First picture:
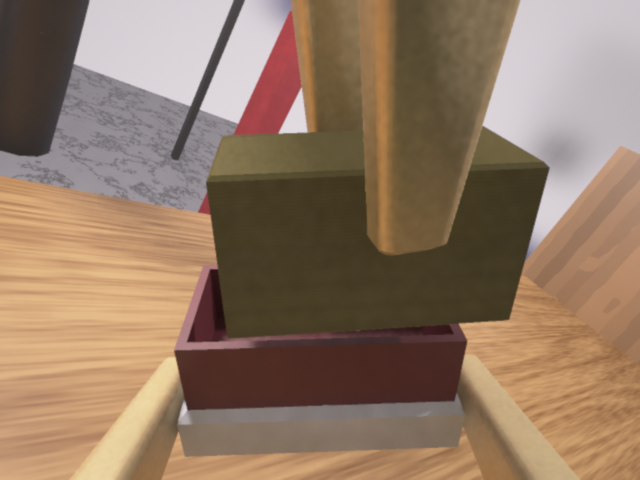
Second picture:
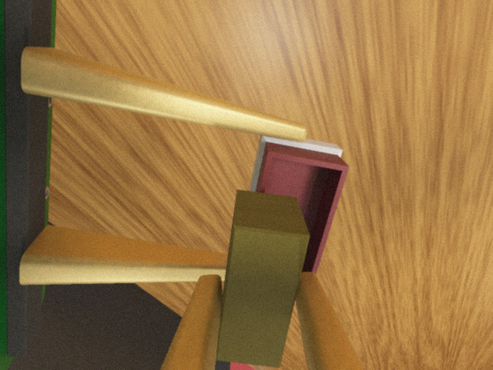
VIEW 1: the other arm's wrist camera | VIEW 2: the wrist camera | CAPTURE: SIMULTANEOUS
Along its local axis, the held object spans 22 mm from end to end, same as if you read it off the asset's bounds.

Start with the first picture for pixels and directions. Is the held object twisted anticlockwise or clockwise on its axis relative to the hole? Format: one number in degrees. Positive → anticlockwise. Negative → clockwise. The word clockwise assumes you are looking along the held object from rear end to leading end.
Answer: 3.0

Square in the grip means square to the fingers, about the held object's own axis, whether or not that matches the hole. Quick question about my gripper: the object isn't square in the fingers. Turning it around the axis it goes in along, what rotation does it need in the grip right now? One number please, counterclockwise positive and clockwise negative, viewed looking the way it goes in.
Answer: 10.2°

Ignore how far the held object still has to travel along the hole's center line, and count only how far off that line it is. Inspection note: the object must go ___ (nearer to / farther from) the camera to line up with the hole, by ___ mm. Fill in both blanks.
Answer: Farther from, 8.9 mm

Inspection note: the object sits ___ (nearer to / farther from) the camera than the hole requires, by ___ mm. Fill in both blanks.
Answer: Nearer to, 8.9 mm
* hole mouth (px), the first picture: (318,298)
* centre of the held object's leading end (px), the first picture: (359,294)
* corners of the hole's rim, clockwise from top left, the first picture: (209,269), (420,263), (454,334), (186,342)
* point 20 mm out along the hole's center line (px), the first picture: (317,189)
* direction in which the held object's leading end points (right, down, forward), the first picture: [0.01, 0.88, 0.48]
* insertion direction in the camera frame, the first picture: [0.01, 0.88, 0.48]
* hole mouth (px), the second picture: (290,227)
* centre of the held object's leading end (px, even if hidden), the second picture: (256,251)
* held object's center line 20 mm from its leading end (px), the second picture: (258,298)
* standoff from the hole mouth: 7.5 mm
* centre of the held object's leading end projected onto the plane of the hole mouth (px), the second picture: (256,238)
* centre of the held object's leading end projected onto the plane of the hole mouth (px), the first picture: (357,335)

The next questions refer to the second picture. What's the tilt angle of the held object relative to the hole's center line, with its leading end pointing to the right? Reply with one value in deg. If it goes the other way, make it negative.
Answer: 0.0
